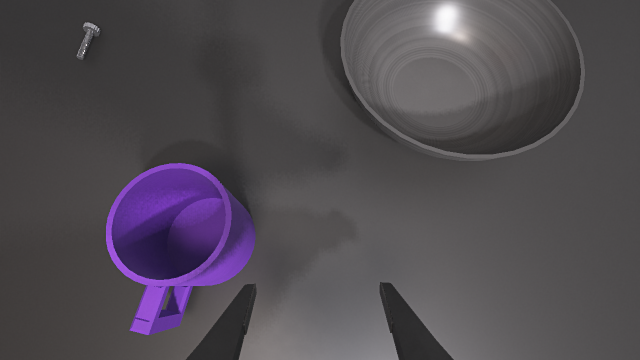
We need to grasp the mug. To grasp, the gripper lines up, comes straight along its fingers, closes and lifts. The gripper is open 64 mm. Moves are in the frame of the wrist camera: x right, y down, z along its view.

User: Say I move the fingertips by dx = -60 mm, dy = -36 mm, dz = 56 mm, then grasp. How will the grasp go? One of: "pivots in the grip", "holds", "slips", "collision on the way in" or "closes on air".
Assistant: holds
